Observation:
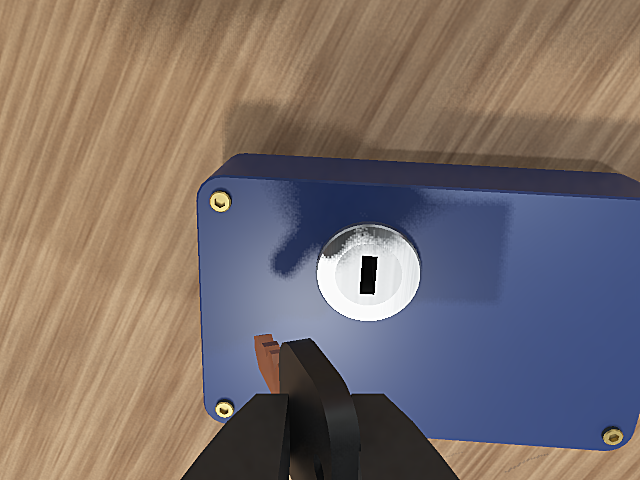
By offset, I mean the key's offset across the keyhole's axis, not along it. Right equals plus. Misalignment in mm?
-20.0 mm
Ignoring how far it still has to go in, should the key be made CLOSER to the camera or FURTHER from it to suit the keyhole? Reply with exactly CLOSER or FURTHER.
CLOSER
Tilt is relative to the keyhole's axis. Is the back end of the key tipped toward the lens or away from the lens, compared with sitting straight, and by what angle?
Toward the lens, 8°
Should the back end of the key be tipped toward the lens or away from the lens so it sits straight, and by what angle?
Away from the lens, 8°
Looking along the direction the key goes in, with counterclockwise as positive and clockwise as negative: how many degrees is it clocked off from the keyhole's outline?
3°
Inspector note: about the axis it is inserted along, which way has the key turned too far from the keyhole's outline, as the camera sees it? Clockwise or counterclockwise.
counterclockwise
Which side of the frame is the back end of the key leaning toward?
Right
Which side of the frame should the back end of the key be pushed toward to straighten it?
Left
